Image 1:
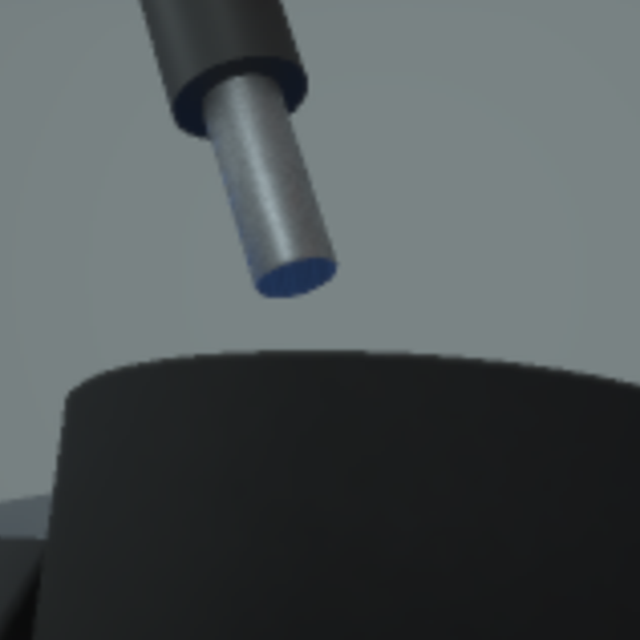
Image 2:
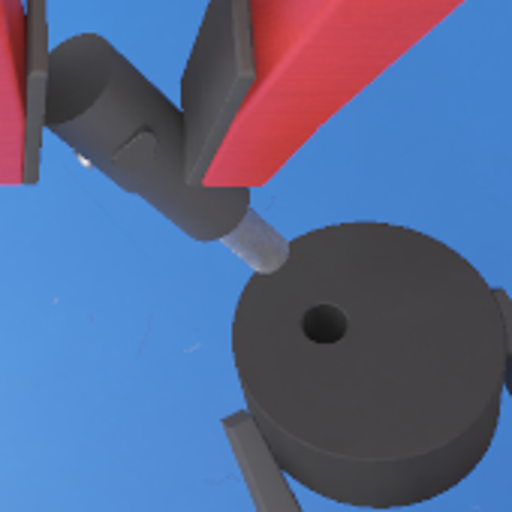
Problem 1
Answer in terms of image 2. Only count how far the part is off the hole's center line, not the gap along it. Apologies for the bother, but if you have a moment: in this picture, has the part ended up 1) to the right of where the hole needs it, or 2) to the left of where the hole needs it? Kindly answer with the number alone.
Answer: 2
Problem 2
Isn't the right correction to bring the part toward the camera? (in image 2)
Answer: Yes
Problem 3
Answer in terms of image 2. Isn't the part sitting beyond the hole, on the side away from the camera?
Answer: Yes
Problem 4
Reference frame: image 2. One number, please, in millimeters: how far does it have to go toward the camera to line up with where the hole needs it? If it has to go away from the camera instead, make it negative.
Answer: +6.0 mm
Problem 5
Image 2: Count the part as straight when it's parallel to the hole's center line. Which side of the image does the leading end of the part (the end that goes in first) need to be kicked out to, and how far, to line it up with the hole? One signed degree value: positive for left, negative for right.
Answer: 22°
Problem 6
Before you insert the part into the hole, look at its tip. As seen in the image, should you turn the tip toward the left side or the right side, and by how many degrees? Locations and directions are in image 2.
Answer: The left side, 22 degrees
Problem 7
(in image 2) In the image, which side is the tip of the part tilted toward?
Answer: Right
